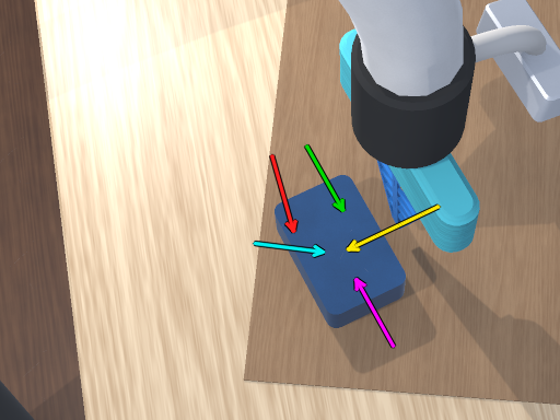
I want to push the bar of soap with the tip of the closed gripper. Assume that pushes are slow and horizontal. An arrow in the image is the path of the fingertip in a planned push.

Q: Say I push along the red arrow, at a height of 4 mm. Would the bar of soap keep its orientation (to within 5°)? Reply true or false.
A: false

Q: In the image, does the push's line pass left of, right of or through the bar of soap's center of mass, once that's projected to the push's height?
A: Left of it

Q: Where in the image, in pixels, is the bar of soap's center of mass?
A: (339, 250)

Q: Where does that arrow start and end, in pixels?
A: From (272, 156) to (293, 230)
